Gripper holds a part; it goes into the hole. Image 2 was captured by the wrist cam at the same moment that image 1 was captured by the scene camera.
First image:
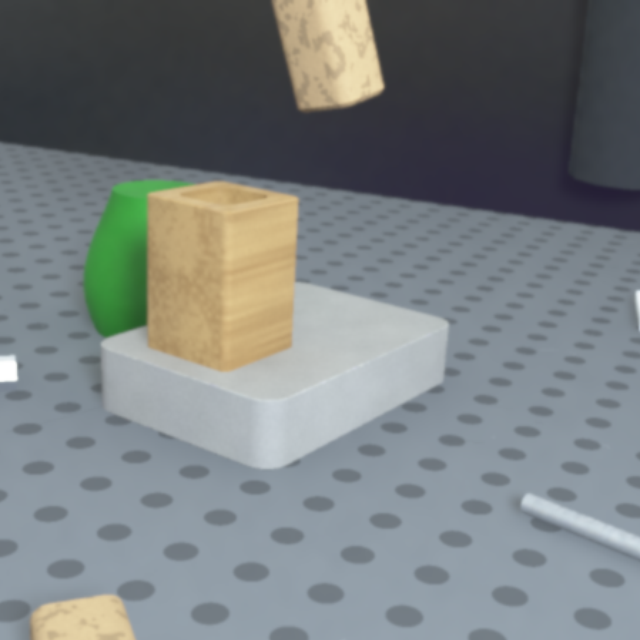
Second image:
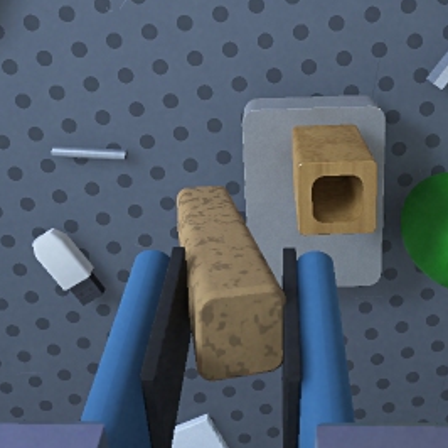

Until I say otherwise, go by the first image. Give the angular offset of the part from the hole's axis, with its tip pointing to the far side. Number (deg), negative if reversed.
0
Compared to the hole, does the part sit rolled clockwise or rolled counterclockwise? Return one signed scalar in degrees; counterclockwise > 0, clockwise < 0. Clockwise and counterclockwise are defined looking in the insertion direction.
-2
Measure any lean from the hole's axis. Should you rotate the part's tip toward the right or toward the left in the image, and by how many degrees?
Toward the left, 17°
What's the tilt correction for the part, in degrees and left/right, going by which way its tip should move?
17° left
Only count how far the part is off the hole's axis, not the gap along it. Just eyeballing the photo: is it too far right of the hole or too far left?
It's too far right.
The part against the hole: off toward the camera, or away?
toward the camera
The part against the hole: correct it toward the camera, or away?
away
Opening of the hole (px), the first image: [223, 195]
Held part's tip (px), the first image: [342, 102]
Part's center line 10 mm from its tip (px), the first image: [331, 54]
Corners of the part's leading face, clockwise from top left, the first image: [299, 112], [336, 97], [384, 91], [347, 106]
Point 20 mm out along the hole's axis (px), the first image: [225, 114]
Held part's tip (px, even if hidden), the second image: [203, 211]
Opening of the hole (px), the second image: [337, 199]
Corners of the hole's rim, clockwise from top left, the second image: [311, 176], [363, 174], [362, 221], [312, 223]
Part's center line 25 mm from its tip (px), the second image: [212, 241]
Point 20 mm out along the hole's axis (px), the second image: [346, 228]
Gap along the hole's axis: 28 mm
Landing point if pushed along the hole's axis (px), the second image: [213, 171]
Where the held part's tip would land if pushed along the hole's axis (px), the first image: [334, 234]
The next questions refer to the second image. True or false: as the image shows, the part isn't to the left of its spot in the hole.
False
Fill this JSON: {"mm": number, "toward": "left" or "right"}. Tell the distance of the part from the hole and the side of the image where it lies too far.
{"mm": 43, "toward": "left"}
